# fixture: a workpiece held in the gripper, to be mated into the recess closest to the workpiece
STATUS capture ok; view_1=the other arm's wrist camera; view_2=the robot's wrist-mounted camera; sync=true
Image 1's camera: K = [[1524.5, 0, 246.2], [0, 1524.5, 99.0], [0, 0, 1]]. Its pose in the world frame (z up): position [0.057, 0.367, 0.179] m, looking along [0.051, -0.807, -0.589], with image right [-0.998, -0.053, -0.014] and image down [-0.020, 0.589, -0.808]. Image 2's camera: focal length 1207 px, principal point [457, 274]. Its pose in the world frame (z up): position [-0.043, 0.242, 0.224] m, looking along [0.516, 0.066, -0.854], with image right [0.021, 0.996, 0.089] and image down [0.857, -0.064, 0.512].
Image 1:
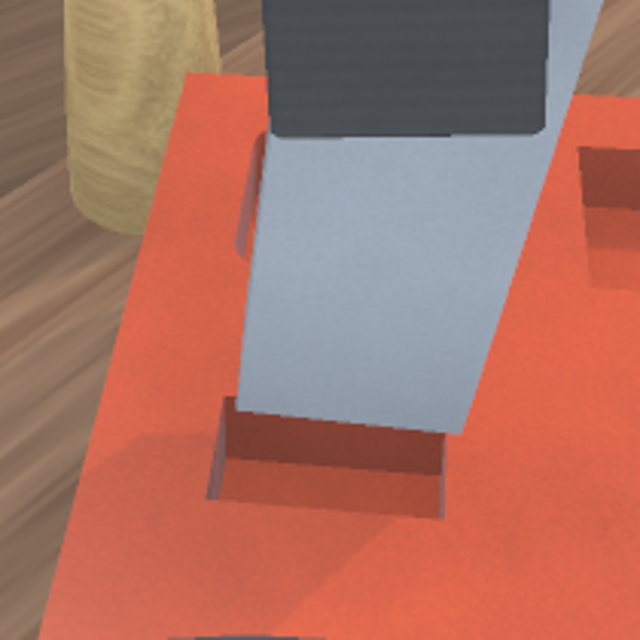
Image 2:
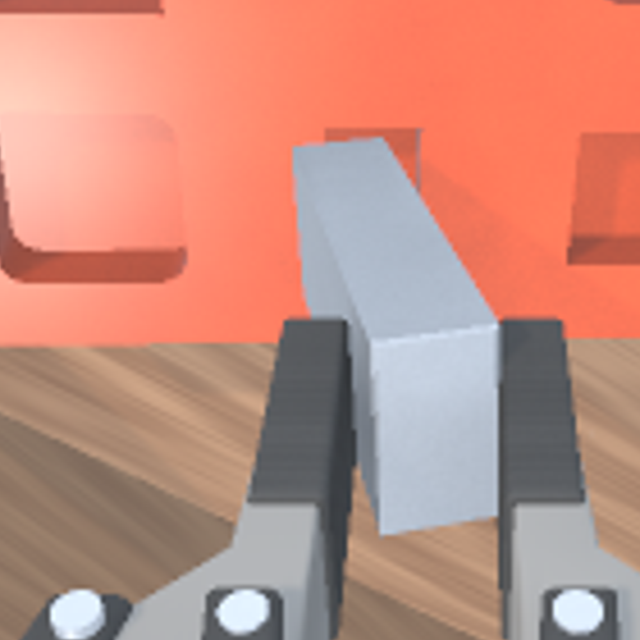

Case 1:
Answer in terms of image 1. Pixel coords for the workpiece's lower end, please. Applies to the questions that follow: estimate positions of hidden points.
[349, 371]
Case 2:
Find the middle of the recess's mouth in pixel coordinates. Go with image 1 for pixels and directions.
[329, 455]
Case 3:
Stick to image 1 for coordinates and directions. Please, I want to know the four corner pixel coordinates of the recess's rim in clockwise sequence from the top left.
[223, 395], [446, 413], [444, 520], [205, 499]
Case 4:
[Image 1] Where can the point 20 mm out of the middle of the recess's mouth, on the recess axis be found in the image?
[332, 338]
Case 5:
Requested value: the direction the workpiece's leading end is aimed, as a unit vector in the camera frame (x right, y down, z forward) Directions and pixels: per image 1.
[-0.08, 0.70, 0.71]
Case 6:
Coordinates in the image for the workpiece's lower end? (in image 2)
[341, 216]
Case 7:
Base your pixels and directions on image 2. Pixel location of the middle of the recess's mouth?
[372, 201]
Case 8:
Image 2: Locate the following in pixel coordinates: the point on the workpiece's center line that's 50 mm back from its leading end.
[403, 354]
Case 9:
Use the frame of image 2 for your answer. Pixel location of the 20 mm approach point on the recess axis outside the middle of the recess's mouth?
[375, 258]
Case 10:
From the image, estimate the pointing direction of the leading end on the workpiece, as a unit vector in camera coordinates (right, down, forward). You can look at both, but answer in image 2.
[-0.25, -0.41, 0.88]
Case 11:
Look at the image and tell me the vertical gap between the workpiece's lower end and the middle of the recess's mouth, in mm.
9.2 mm
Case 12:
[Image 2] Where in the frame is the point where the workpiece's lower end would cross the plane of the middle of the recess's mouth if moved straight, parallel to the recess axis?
[341, 191]
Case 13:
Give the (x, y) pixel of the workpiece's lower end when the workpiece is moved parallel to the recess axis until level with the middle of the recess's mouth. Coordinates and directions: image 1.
[348, 422]
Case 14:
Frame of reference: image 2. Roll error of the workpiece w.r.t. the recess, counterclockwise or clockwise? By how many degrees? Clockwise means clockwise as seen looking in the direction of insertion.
counterclockwise, 3°
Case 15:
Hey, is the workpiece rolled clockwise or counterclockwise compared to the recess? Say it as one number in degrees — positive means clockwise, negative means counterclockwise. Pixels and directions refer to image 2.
-3
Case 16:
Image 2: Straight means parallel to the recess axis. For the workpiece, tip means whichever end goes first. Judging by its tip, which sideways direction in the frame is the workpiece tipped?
Left
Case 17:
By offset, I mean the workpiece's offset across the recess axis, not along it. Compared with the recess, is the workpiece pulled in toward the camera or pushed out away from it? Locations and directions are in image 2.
Pulled in
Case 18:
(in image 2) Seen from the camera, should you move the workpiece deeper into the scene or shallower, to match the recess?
Deeper
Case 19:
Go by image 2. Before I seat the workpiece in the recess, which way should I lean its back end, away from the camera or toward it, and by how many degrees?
Away from the camera, by 6 degrees.
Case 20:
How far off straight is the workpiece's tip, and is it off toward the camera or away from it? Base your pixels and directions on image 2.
6°, away from the camera
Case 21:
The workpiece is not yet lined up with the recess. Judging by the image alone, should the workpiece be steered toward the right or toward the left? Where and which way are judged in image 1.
Toward the left
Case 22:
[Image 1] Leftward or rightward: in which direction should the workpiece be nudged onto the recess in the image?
Leftward
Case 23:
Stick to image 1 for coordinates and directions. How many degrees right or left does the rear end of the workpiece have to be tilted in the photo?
6° left.
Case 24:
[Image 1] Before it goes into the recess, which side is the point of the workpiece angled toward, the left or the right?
It's angled toward the left.
